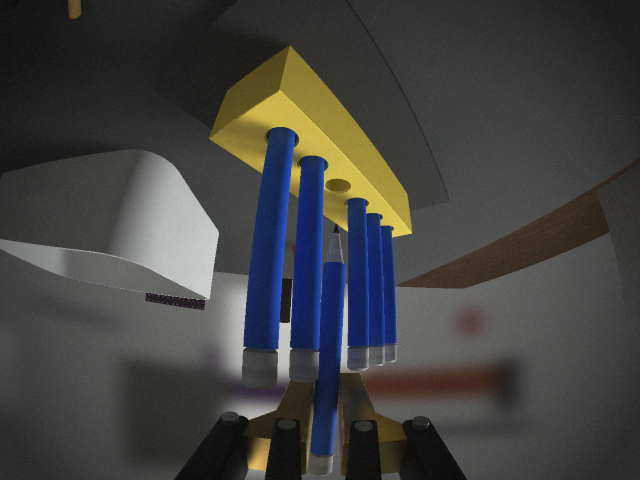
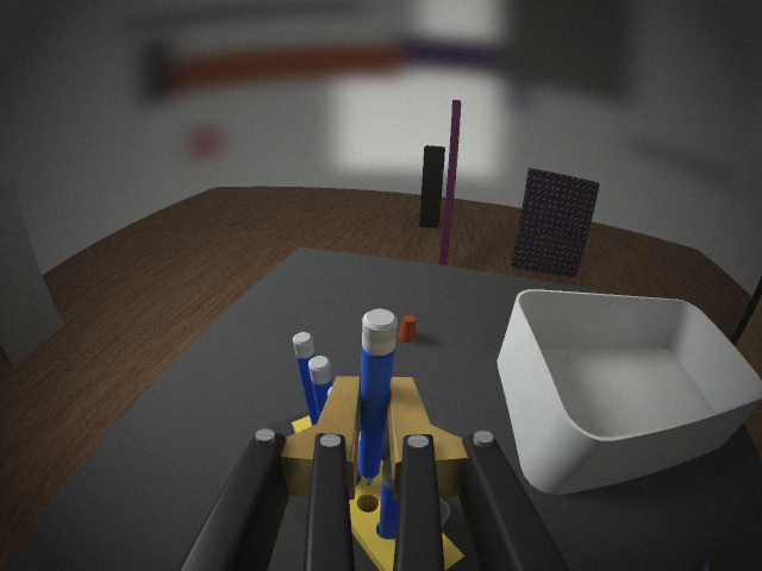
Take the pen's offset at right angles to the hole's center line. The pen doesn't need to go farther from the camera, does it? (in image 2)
No, it doesn't.
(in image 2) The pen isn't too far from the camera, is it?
Yes, it is.
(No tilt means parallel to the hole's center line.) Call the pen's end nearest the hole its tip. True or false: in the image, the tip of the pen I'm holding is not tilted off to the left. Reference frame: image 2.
False
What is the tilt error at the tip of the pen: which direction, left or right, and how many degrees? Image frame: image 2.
Left, 2°
